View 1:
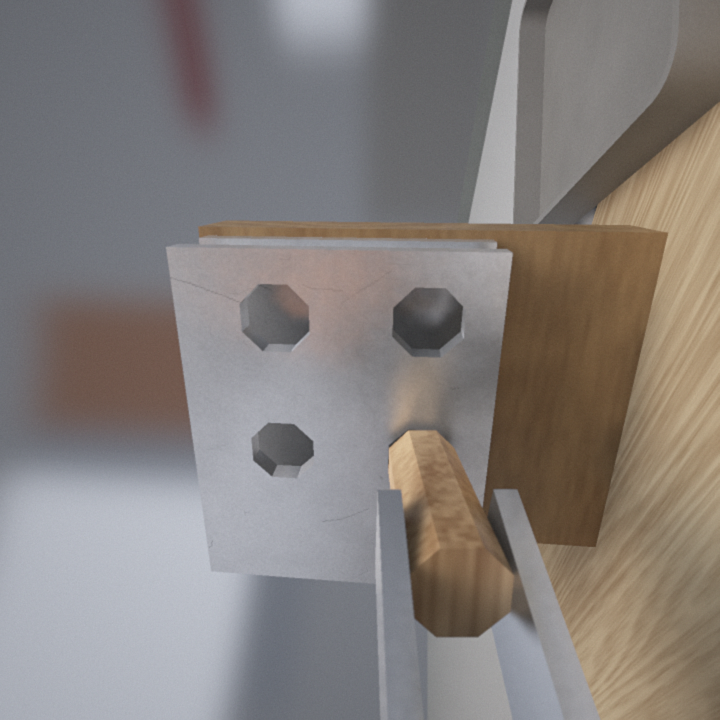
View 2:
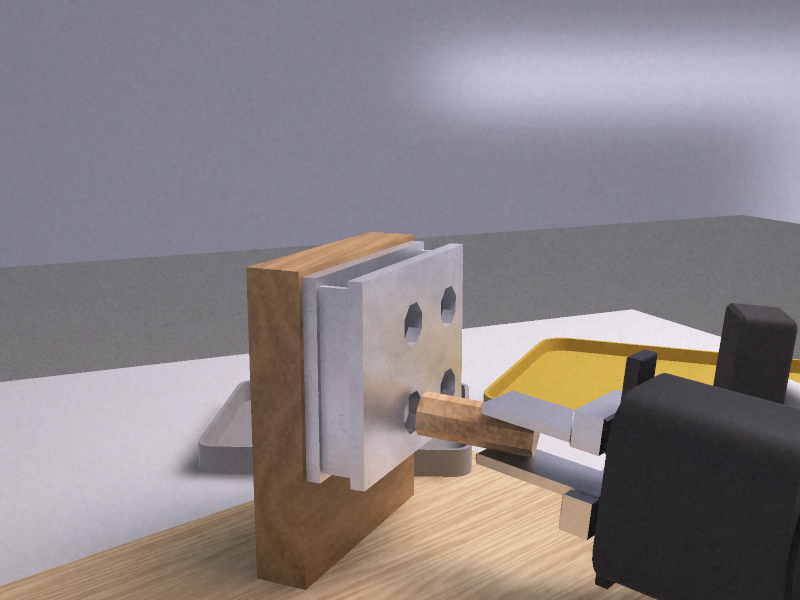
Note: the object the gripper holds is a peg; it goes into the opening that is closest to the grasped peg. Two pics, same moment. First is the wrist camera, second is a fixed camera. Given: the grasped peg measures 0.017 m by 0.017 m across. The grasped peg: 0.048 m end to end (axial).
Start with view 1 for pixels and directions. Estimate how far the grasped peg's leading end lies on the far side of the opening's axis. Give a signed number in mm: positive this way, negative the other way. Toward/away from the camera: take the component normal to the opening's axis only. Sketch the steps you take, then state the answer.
View 1: leading end at [421, 460], opening at [420, 458]
View 2: leading end at [421, 412], opening at [413, 412]
Let g be the gap along the axis, d the offset away from view 1's camera, and s the offset to the right in view 1
s ≈ 0.2 mm
In view 1 it looks 0.6 mm out along the axis: 0.53 g + 0.85 d = 0.6
In view 2 it looks 3.5 mm out along the axis: 0.92 g - 0.35 d + 0.17 s = 3.5
Solving: g = 3.3 mm, d = -1.3 mm
=> -1.3

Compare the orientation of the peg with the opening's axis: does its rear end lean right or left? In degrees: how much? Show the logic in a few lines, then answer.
Leading end at [421, 460]
30 mm back along its center line: [440, 527]
If it were straight, that would be at [426, 542]
The difference has a component of 15.4 px right
At about 5.02 px/mm, that's 15.4 / 5.02 = 3.1 mm
Its rear end leans asin(3.1 / 30) = 6° that way, so its leading end points left
=> Right, 6°

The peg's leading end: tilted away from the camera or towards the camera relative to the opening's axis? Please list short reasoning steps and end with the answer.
If it were straight, the peg would be seen about 33° from end-on
It's seen about 27° from end-on
Its rear end leans 33 - 27 = 6° towards the camera, so its leading end points away from the camera
=> Away
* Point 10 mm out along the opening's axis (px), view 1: [421, 480]
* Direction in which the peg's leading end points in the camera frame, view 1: [0.00, -0.25, 0.97]
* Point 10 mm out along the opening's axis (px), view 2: [435, 415]
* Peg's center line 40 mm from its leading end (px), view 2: [516, 430]
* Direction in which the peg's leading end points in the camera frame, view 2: [-0.95, -0.15, 0.28]
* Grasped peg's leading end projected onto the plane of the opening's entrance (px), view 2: [414, 411]
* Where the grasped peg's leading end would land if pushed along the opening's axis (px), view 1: [420, 454]
